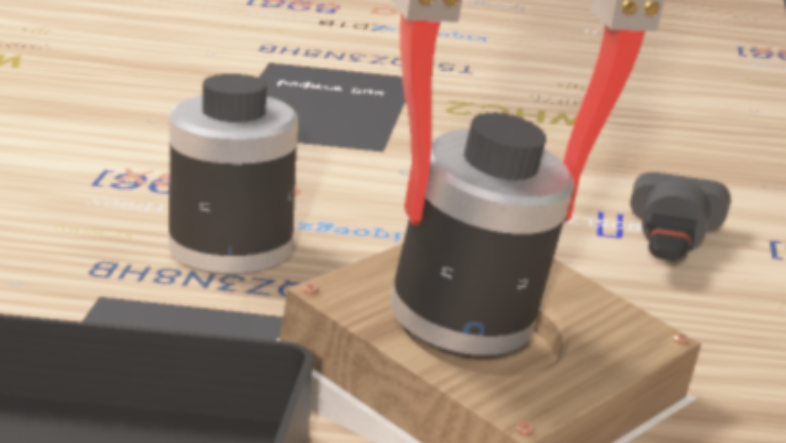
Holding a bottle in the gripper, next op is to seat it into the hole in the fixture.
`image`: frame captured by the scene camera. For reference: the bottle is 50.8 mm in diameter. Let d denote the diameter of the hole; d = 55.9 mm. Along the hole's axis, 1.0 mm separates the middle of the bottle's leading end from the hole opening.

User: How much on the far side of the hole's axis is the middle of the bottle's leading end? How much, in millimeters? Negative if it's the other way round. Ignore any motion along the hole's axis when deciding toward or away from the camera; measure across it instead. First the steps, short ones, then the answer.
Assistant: Leading end at (460, 317), hole at (485, 325)
Gap along the axis ≈ 1.0 mm
Pushed straight in, it lands at (460, 319)
Its miss has a component of 0.2 px away from the camera
Scale that way ≈ 1.52 px/mm
Offset = 0.2 / 1.52 = 0.1 mm
=> 0.1
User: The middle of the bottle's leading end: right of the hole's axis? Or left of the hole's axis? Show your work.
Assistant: Leading end at (460, 317), hole at (485, 325)
Gap along the axis ≈ 1.0 mm
Pushed straight in, it lands at (460, 319)
Its miss has a component of 25.4 px left
Scale that way ≈ 2.89 px/mm
Offset = 25.4 / 2.89 = 8.8 mm
=> Left
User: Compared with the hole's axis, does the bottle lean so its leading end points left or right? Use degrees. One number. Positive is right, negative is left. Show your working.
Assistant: Leading end at (460, 317)
50 mm back along its center line: (493, 191)
If it were straight, that would be at (488, 191)
The difference has a component of 5.0 px right
At about 3.01 px/mm, that's 5.0 / 3.01 = 1.7 mm
Its tail end leans asin(1.7 / 50) = 2° that way, so its leading end points left
=> -2
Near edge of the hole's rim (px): (476, 368)
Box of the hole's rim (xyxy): [405, 282, 564, 372]
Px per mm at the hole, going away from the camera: 1.5
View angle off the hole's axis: 58 degrees
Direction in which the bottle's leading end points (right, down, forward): [-0.24, 0.87, 0.43]
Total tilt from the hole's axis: 2 degrees
